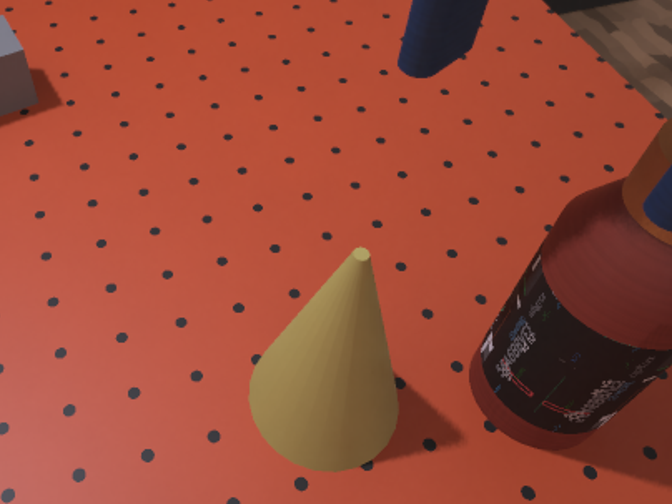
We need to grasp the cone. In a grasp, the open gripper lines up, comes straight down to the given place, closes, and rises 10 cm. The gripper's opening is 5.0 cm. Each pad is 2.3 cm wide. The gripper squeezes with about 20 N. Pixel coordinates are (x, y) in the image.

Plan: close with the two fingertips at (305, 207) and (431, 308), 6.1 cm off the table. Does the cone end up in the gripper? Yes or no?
No
